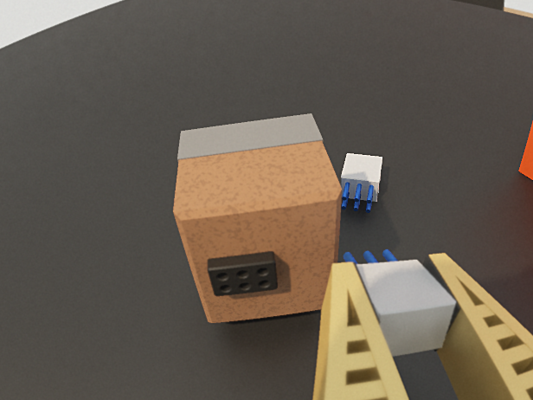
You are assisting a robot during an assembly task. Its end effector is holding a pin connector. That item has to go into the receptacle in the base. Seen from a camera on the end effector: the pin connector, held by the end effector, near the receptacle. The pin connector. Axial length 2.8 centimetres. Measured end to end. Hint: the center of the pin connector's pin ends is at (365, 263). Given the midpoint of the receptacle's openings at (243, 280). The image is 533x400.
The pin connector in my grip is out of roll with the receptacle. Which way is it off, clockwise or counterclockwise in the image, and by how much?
Clockwise, by 9°.

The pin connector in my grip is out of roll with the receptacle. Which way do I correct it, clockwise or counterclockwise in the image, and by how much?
Counterclockwise, by 9°.

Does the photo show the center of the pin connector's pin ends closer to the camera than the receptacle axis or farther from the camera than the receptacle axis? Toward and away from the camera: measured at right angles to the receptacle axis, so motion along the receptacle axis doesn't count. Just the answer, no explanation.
Closer

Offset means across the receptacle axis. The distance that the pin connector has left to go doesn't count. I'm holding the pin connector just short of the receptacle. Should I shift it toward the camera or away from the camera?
I should shift it away from the camera.

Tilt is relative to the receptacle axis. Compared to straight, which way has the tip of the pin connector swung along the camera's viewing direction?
Away from the camera

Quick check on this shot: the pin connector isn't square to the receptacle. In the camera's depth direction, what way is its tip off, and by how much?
Away from the camera, 19°

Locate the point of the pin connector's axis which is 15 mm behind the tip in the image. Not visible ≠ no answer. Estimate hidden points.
(388, 296)

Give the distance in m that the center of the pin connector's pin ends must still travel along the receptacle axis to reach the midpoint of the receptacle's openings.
0.0049 m

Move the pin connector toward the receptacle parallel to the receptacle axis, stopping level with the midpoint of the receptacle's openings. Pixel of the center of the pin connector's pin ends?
(360, 249)

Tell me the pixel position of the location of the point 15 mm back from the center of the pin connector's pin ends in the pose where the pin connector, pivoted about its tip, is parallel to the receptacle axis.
(383, 314)
